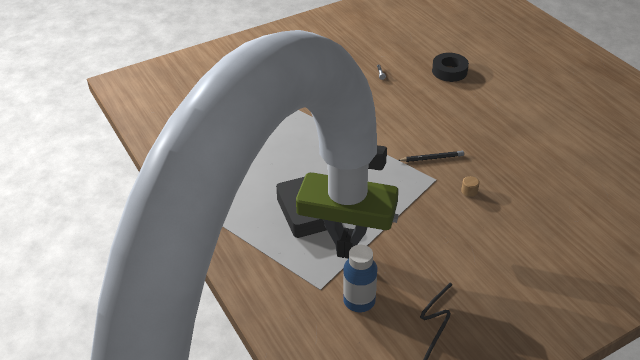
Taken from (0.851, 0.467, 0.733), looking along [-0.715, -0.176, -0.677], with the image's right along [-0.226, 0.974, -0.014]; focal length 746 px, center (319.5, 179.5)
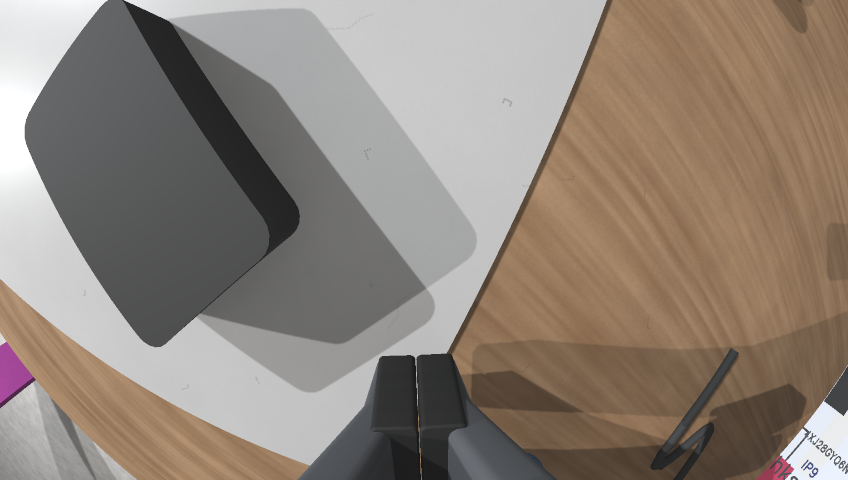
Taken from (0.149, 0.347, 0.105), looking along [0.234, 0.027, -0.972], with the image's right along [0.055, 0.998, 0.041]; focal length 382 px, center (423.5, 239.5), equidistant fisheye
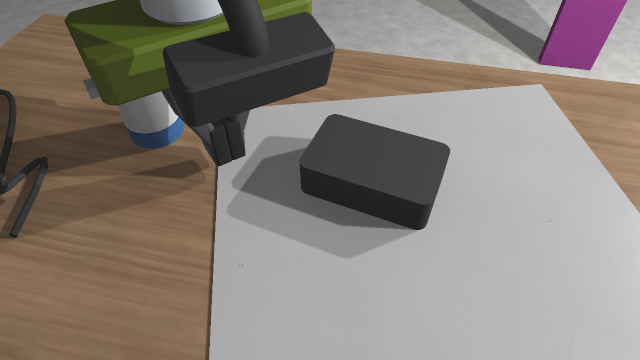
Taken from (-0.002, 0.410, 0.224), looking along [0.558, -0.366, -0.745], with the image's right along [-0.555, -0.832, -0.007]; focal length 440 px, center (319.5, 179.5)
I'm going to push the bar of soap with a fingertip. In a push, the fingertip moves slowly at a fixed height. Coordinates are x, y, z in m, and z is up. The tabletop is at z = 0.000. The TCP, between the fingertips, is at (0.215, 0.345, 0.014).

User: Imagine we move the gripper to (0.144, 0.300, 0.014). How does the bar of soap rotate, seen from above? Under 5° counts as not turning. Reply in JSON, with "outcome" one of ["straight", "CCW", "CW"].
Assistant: {"outcome": "CCW"}

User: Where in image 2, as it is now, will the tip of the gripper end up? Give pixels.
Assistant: (225, 150)
